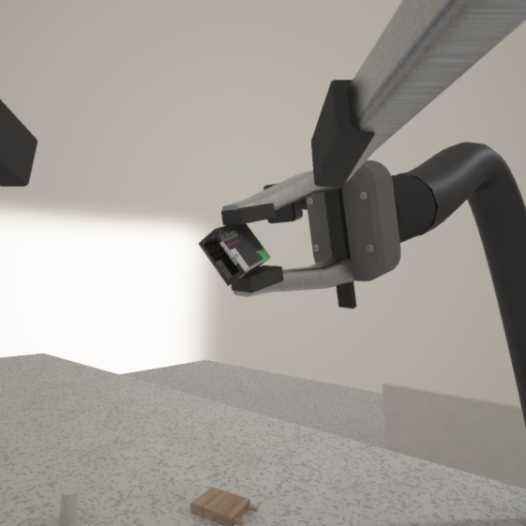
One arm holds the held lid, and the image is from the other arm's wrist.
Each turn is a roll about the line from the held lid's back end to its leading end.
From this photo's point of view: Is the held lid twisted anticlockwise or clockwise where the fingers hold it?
anticlockwise
